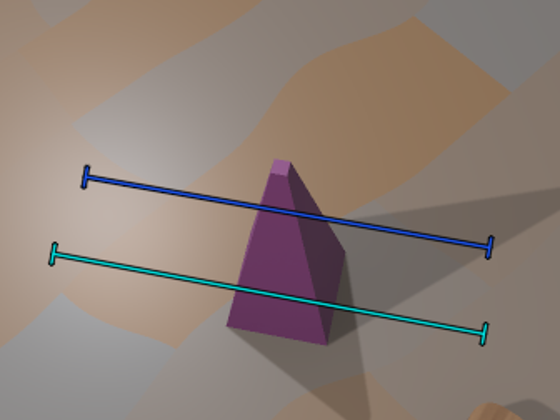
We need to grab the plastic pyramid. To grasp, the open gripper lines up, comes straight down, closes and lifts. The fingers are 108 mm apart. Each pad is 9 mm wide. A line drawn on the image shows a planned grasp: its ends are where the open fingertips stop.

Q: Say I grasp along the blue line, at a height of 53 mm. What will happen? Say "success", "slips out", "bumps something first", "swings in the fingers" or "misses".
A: success
